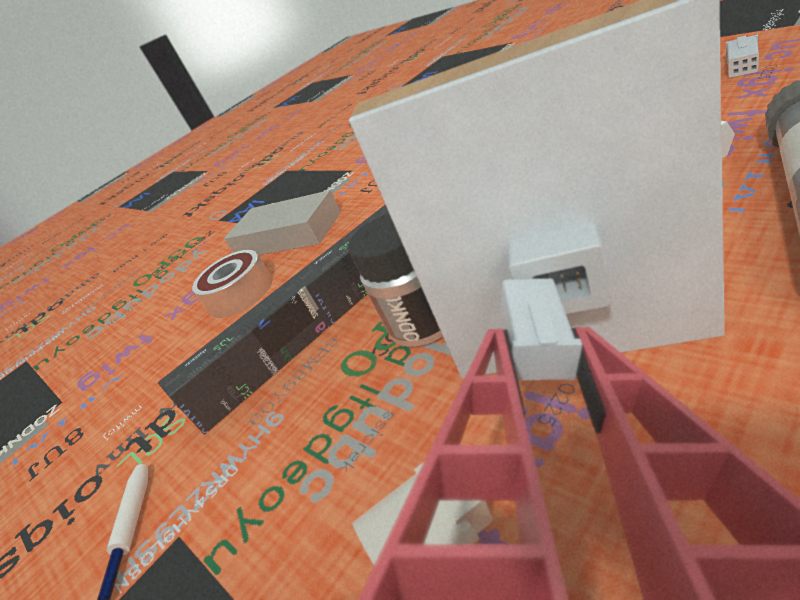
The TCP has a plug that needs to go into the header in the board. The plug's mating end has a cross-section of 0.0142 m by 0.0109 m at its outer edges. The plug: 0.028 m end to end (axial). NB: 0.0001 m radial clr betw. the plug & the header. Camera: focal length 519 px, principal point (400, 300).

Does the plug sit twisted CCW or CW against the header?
It sits twisted 18° CW.
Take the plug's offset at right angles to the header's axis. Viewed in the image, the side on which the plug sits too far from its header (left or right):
Left
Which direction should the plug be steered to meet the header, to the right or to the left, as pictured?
It should be steered to the right.
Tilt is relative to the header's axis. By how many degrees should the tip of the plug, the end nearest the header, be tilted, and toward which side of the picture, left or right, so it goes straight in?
6° to the right
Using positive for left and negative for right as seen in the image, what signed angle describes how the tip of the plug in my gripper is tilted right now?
6°
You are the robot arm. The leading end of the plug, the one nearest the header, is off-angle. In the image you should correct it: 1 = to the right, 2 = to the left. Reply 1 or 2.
1
